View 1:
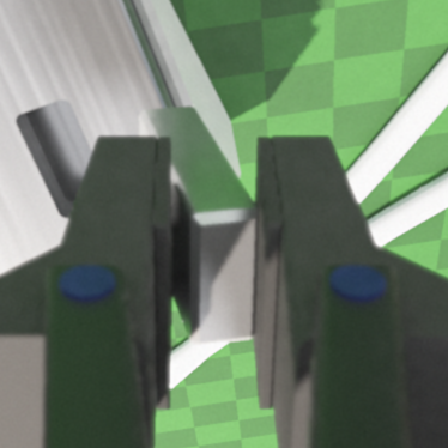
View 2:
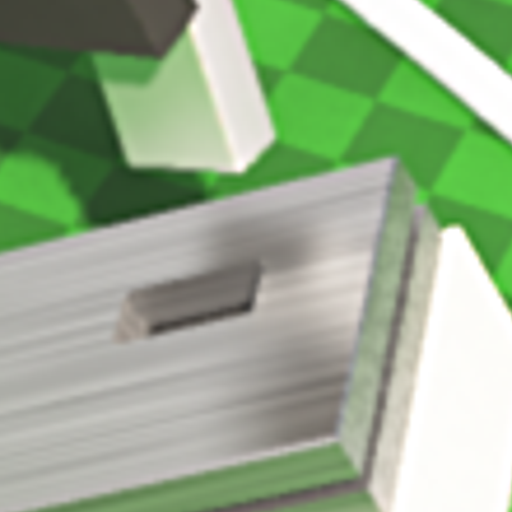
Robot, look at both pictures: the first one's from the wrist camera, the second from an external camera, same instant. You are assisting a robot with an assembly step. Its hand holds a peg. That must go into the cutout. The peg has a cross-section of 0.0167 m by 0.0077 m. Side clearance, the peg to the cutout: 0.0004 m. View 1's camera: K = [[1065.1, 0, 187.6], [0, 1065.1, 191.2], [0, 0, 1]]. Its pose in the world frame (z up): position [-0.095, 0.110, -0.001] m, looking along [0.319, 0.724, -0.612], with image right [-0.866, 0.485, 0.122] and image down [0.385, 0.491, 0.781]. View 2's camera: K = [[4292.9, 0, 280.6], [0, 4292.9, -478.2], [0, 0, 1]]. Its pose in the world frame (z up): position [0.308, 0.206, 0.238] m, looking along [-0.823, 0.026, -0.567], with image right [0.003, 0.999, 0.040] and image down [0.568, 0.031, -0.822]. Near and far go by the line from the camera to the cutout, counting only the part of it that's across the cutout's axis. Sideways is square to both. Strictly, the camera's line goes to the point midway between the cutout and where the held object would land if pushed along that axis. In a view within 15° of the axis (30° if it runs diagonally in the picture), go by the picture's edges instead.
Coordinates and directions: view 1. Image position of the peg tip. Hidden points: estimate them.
[166, 162]
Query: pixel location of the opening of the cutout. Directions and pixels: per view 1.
[64, 160]
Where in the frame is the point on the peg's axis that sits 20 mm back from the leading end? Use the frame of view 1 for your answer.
[200, 229]
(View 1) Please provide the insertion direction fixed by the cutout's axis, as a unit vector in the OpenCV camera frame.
[0.05, -0.43, 0.90]
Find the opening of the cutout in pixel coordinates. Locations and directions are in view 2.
[187, 302]
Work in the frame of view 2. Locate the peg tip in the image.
[203, 156]
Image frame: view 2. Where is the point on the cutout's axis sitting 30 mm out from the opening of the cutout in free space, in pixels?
[65, 105]
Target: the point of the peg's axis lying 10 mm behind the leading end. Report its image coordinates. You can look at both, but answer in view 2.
[177, 77]
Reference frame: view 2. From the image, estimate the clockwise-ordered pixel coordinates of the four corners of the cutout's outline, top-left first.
[125, 291], [265, 258], [252, 313], [110, 346]
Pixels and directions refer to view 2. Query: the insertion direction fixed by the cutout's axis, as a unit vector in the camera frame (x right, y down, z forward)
[0.43, 0.78, 0.45]
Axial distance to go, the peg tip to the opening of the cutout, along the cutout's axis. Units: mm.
7.1 mm
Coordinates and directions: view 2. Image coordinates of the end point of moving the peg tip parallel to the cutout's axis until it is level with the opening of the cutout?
[231, 201]
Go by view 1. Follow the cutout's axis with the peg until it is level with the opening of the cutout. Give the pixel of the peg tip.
[170, 142]
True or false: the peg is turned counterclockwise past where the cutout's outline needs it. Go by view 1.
False
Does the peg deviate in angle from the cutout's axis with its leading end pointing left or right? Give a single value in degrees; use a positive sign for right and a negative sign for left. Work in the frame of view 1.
-15
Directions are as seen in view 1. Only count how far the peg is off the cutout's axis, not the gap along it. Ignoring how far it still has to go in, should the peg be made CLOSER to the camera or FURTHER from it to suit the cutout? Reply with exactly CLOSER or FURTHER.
FURTHER
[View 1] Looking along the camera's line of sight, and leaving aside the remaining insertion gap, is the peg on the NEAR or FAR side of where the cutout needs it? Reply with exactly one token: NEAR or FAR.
NEAR
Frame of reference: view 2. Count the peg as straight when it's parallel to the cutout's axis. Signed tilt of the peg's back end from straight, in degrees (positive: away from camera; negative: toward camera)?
+10°
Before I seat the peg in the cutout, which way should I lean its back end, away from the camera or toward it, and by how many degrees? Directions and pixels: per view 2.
Toward the camera, by 10 degrees.
